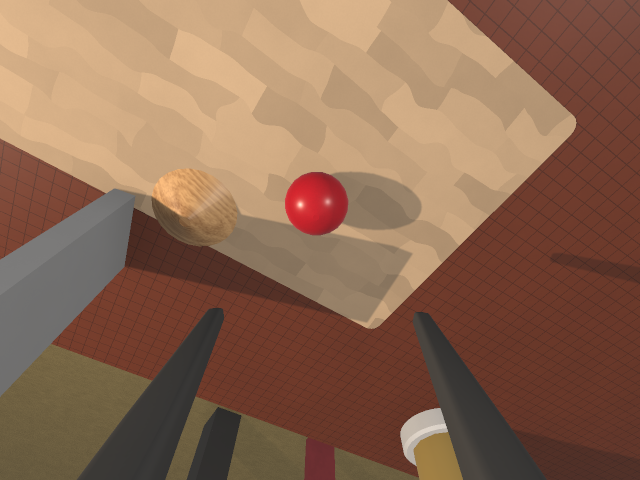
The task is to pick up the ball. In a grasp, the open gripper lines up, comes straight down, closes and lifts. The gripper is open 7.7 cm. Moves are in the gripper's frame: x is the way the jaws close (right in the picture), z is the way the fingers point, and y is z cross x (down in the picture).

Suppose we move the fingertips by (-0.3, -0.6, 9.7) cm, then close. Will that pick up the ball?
Yes

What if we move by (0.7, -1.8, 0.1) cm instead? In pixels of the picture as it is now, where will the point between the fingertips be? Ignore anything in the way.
(336, 278)

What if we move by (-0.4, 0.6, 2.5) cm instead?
(309, 289)

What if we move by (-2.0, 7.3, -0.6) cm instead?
(276, 433)

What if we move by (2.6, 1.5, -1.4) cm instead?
(384, 371)

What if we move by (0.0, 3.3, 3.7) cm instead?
(318, 314)

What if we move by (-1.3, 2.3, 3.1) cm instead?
(294, 307)

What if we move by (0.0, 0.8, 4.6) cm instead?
(319, 267)

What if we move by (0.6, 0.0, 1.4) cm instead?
(333, 294)
